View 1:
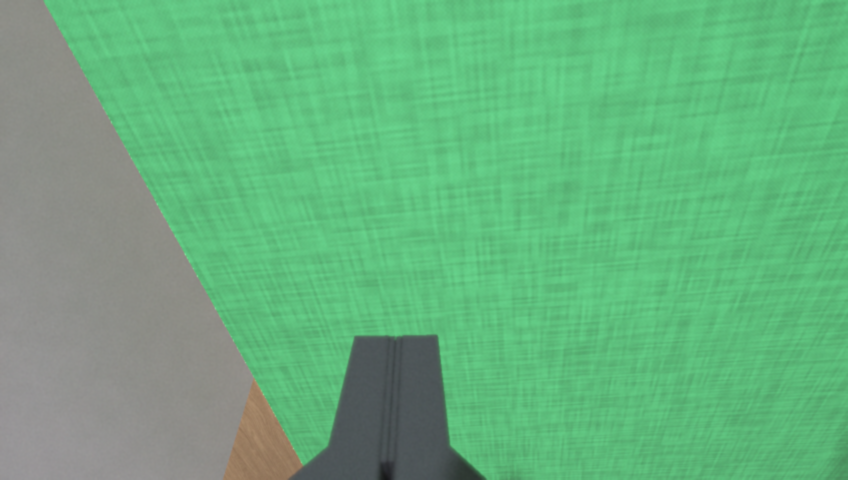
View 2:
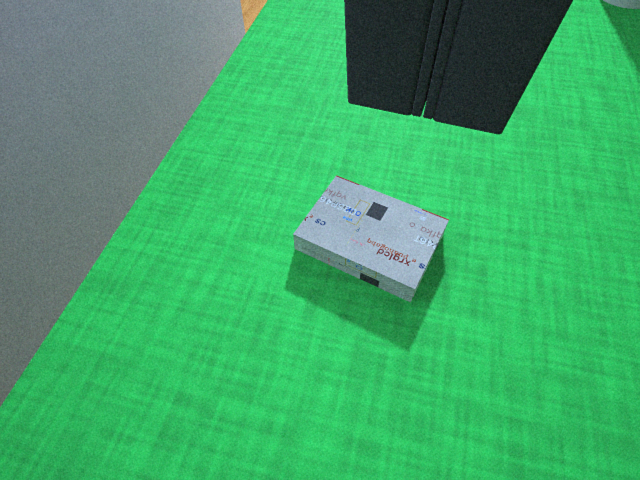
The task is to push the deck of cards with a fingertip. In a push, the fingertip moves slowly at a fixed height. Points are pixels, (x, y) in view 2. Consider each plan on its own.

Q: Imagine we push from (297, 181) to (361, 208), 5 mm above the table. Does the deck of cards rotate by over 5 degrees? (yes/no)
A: yes

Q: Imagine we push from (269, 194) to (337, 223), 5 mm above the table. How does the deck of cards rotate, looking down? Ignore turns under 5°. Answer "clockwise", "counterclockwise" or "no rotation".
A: no rotation

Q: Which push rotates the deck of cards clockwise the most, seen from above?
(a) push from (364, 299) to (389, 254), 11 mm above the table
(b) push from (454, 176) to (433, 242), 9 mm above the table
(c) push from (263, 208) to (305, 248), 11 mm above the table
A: (b)
